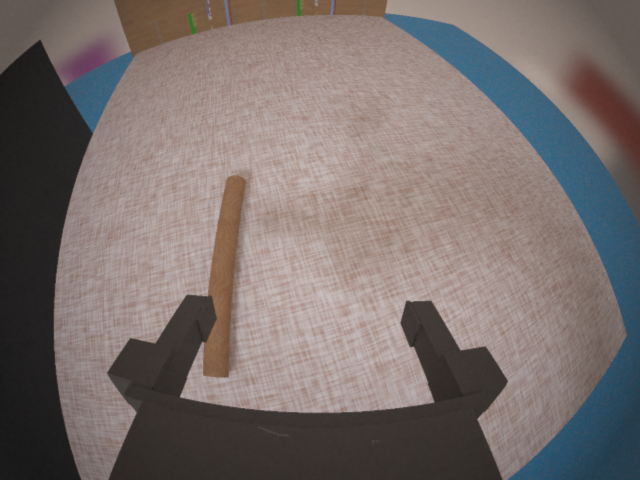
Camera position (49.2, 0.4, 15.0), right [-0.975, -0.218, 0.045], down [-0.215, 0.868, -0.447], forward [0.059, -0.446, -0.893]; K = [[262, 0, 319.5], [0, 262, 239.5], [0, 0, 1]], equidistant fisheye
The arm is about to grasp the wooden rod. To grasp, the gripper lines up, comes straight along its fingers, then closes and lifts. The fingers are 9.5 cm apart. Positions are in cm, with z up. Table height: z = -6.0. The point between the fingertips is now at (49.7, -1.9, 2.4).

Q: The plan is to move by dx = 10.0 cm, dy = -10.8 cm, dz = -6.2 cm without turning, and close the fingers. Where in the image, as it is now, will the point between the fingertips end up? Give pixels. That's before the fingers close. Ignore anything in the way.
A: (232, 183)

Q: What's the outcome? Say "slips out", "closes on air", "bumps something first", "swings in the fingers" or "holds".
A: slips out

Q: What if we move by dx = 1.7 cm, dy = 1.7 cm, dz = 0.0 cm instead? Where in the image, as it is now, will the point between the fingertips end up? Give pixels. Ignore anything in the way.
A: (266, 337)

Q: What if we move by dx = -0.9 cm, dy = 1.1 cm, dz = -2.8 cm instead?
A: (319, 342)

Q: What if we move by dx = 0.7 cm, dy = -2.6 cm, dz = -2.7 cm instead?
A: (307, 278)

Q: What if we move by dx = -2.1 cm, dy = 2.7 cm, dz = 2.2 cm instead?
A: (345, 379)

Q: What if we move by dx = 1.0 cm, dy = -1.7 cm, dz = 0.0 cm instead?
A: (296, 275)

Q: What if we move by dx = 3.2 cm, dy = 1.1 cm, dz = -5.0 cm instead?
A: (258, 330)

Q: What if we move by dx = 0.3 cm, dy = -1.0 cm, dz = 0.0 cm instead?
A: (307, 292)
